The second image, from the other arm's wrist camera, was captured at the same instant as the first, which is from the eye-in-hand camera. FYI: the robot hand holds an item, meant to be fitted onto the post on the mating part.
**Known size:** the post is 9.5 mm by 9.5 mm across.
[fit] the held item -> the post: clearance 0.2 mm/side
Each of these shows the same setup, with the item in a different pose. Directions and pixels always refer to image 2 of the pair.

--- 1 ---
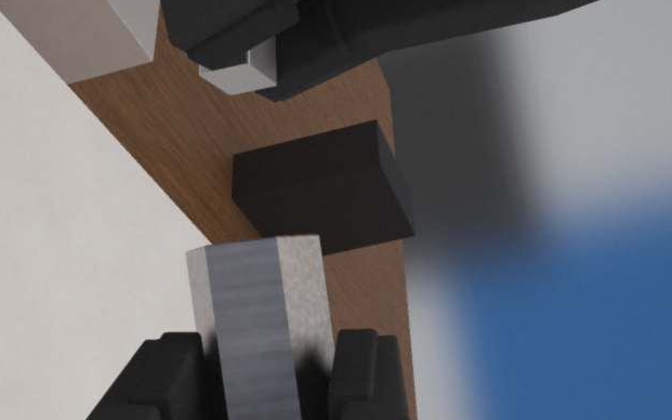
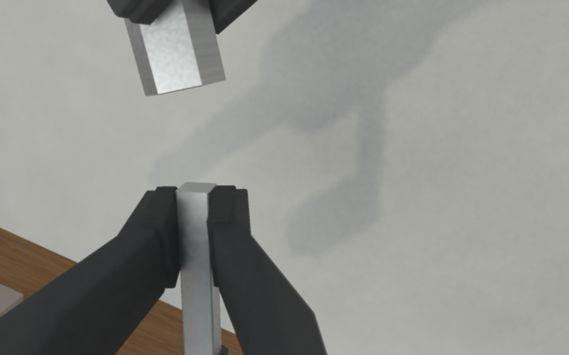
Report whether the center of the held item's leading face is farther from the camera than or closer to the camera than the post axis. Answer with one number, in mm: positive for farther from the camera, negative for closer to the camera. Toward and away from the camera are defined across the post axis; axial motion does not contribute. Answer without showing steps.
-0.6
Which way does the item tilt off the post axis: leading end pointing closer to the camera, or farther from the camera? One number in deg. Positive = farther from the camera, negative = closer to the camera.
-3.1
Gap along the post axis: 27.6 mm

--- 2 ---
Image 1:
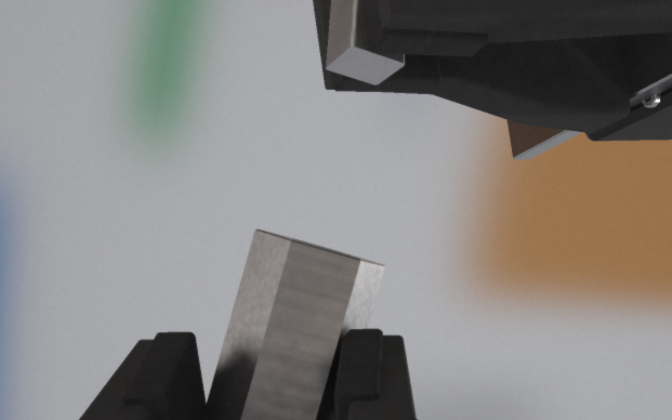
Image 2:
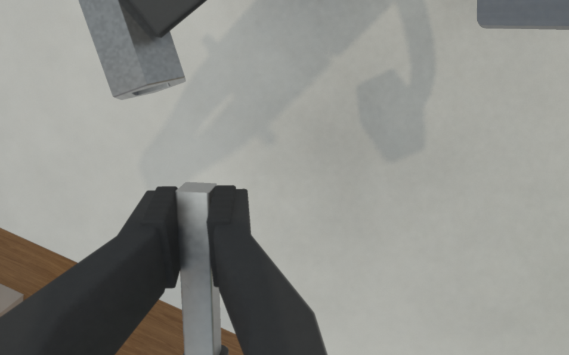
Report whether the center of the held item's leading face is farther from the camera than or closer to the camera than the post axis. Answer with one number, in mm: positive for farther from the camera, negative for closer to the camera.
3.7
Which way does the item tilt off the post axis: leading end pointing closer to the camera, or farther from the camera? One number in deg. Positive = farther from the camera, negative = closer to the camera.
-10.5
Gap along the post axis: 27.1 mm

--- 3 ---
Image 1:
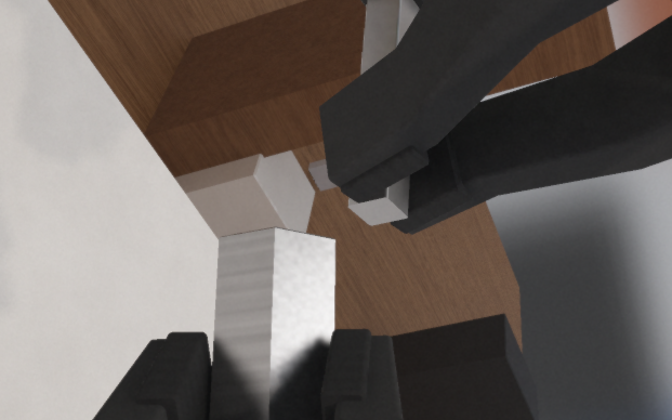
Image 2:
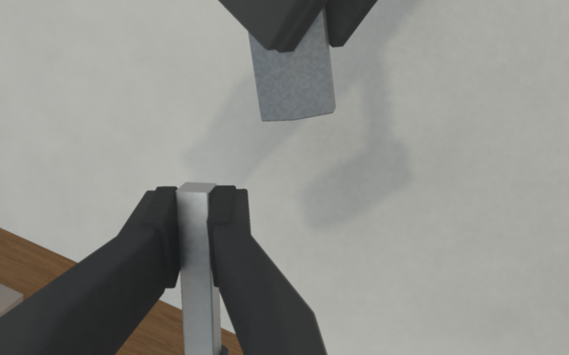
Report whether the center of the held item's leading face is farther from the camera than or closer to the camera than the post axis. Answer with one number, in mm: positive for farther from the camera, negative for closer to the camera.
-4.2
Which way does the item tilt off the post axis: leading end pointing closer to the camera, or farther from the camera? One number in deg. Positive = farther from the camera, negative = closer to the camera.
-2.4
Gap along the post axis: 21.2 mm

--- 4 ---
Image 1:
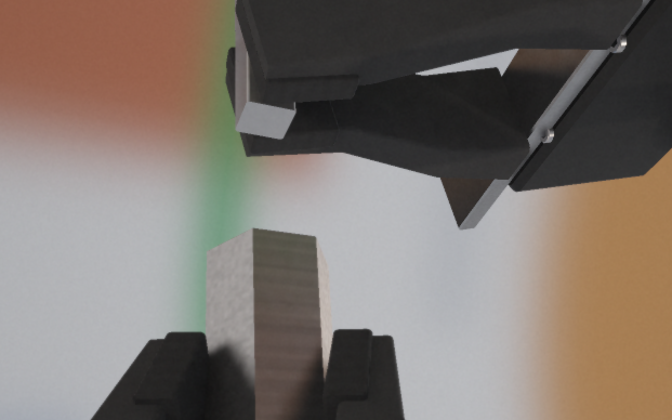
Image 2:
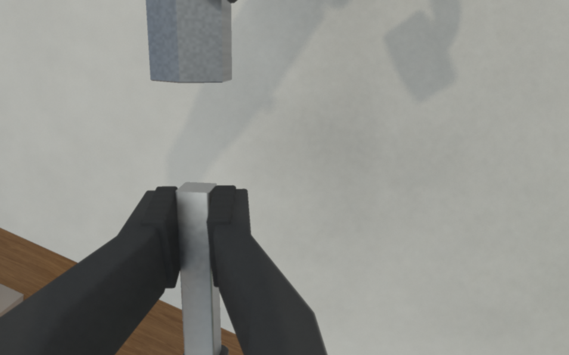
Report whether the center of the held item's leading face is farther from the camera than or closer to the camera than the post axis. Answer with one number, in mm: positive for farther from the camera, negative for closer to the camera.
-0.2
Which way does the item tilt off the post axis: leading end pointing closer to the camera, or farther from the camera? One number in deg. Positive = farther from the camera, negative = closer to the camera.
0.1
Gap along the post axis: 29.7 mm

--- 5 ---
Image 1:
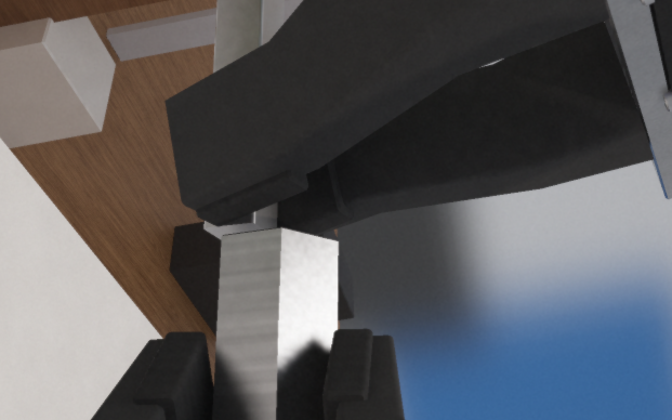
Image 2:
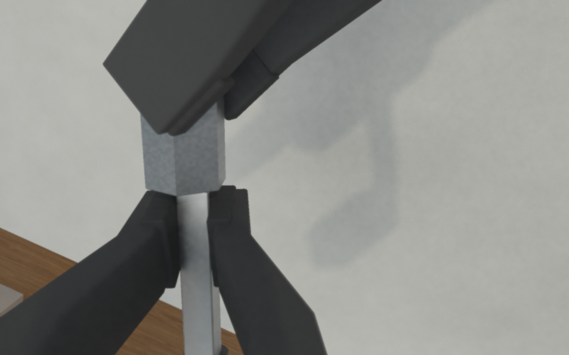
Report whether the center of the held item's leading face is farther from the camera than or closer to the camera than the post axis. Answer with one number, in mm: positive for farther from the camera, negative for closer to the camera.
-6.7
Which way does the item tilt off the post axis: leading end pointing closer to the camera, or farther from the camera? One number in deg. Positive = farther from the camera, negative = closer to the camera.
0.0
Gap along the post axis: 3.0 mm

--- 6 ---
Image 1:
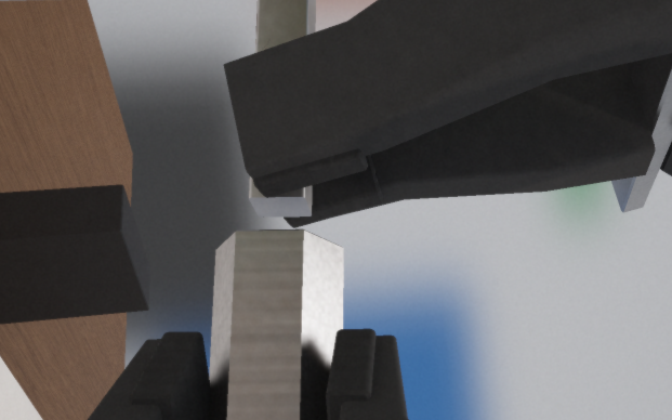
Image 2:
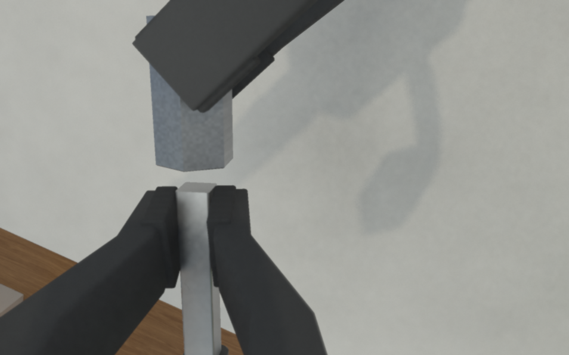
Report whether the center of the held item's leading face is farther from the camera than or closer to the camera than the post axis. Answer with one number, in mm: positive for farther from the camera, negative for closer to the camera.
0.0
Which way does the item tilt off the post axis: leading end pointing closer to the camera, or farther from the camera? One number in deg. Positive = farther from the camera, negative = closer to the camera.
0.0
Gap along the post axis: 7.3 mm
